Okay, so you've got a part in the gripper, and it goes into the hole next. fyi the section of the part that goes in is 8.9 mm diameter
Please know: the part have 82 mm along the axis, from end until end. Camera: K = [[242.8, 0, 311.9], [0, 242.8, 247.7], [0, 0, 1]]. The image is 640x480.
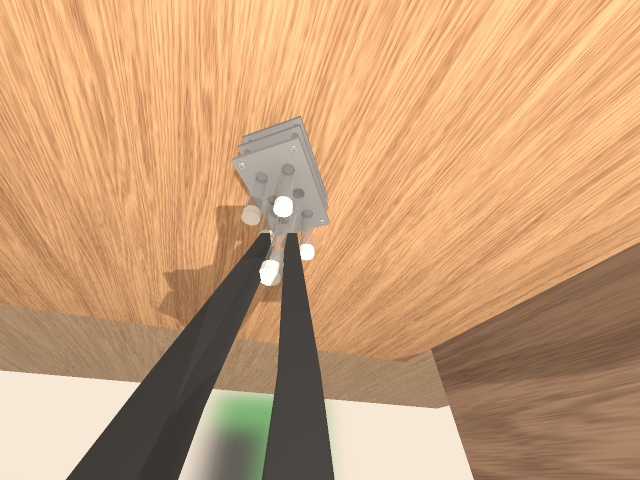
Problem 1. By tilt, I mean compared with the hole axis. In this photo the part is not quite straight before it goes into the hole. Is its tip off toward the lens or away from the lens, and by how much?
Away from the lens, 12°
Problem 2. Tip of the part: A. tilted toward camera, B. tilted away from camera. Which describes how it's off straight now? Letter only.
B
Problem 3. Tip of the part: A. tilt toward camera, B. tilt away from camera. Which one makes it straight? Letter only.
A
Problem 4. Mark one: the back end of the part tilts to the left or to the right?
left
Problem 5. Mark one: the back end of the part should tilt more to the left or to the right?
right
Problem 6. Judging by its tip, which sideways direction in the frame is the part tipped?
Right
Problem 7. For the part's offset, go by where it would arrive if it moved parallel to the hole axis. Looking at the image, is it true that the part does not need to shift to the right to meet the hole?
No
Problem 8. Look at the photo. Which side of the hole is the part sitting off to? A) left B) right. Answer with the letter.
A
